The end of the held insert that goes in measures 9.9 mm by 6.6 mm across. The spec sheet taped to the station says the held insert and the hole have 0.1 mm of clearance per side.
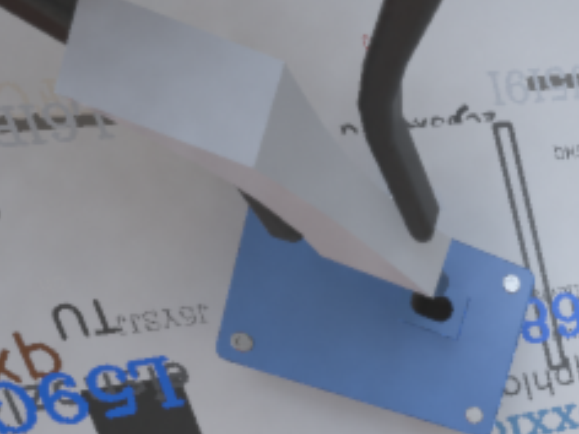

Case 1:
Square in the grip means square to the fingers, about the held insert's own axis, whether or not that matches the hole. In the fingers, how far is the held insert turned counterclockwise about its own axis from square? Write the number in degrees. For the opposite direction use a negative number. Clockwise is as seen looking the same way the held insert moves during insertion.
-20
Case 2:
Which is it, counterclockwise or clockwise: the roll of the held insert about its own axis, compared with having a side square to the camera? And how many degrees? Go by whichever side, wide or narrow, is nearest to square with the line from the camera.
Counterclockwise, 18 degrees
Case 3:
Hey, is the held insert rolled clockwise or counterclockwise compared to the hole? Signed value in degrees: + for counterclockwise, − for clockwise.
-3
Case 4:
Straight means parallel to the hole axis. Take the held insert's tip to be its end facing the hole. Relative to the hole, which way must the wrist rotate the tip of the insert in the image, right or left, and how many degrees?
Left, 15 degrees
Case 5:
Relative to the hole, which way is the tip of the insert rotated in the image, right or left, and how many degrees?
Right, 15 degrees
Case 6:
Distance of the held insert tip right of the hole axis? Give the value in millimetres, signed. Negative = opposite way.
+1.1
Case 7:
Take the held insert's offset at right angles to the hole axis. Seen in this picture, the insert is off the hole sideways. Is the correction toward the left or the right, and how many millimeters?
Toward the left, 1.1 mm
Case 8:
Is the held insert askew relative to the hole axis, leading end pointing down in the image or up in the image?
Down
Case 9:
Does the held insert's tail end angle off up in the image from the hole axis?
Yes
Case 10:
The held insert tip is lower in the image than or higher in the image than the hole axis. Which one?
Higher
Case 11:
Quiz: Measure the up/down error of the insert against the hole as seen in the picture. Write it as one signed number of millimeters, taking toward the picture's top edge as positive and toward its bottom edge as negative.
+3.1 mm
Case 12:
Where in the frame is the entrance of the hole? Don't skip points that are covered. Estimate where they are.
x=432, y=305
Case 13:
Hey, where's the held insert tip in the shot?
x=428, y=280
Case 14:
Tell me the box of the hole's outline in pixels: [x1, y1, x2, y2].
[410, 288, 453, 322]
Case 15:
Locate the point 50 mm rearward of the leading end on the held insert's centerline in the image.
x=282, y=165
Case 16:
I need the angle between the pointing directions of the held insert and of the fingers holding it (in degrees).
30 degrees
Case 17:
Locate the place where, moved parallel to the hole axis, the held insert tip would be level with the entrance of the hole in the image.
x=435, y=292
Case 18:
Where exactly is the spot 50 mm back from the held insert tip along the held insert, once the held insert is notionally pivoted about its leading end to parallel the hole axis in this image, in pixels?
x=386, y=210
